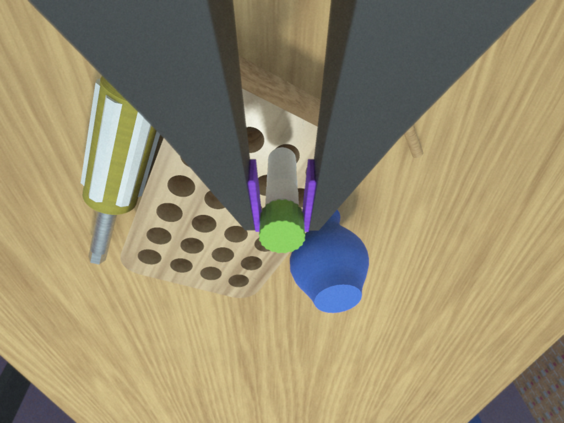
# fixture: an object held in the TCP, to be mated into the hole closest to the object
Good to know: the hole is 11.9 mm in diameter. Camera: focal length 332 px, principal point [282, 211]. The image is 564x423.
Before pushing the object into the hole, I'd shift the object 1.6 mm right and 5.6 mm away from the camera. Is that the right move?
No. Tilt the object's tail end 4.8° right, pivoting on its tip. Then make that move, and guide it straight in.
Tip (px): [282, 158]
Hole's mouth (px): [285, 156]
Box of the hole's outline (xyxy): [271, 144, 299, 168]
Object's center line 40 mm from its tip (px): [282, 230]
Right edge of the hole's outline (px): [299, 154]
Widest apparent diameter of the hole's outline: 28 px
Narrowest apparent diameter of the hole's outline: 24 px
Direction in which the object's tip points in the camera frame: [0.00, -0.66, 0.75]
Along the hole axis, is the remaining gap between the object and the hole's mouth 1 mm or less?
No
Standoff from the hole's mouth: 10.0 mm
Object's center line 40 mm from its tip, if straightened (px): [293, 229]
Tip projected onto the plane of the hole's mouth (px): [279, 145]
